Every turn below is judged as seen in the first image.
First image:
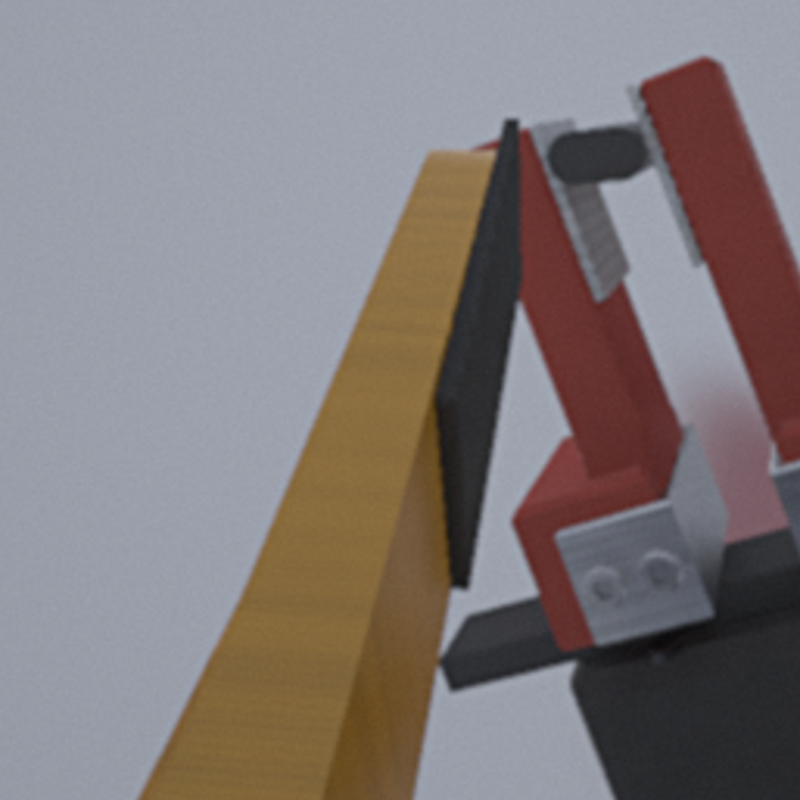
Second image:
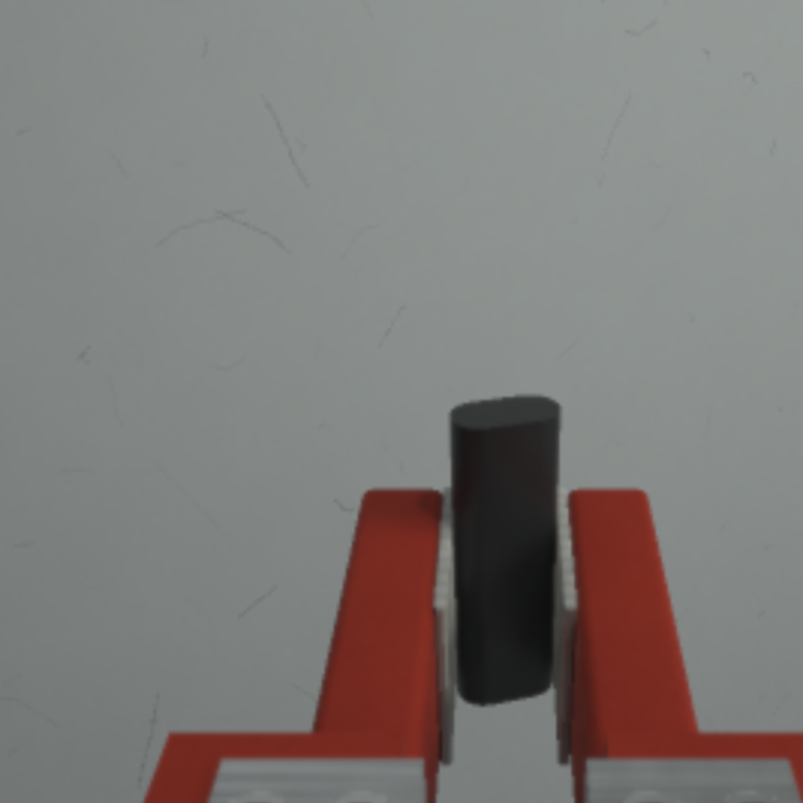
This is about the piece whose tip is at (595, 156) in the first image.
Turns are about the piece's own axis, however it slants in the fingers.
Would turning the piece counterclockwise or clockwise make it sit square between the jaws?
counterclockwise
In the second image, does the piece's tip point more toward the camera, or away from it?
away
